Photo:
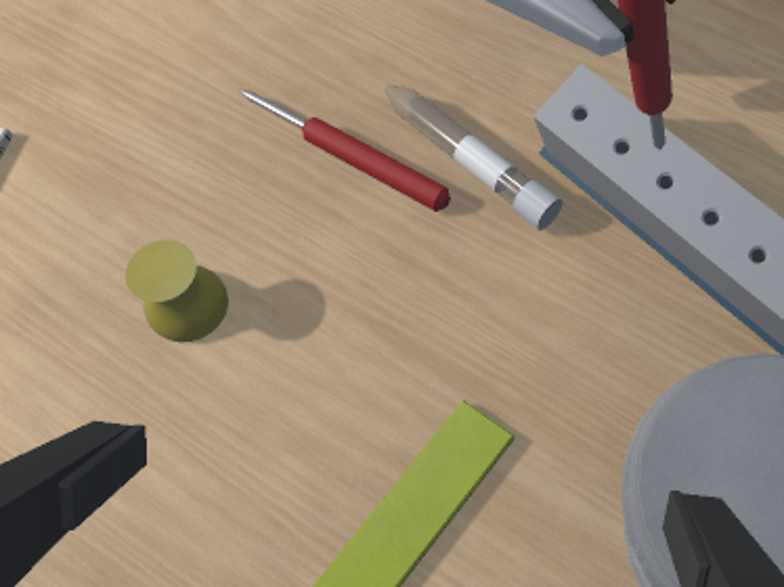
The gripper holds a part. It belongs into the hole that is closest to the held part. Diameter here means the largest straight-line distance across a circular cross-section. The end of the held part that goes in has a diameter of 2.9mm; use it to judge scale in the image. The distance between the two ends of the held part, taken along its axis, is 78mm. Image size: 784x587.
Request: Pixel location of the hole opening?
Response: [666, 181]
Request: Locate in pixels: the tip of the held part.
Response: [660, 149]
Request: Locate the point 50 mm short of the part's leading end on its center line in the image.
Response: [647, 45]
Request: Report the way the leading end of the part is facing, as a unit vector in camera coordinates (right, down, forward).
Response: [0.24, 0.11, 0.96]
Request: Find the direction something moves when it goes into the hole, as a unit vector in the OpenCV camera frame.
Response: [0.24, 0.17, 0.96]
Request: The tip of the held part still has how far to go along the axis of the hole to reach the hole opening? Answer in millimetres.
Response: 17 mm
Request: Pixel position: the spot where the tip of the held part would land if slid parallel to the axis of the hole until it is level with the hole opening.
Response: [663, 178]
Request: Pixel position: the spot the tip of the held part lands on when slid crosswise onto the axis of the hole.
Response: [663, 152]
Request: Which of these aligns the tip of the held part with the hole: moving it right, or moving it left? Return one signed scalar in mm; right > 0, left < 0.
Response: +1
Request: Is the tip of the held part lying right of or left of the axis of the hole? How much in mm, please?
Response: Left, 1 mm
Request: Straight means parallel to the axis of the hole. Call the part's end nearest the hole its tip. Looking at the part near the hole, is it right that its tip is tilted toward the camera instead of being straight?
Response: No
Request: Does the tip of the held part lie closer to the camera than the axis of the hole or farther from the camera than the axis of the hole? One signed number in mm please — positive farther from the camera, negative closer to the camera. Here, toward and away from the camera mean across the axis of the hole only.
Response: +1
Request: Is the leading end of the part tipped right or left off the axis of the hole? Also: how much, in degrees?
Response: Right, 0.4 degrees
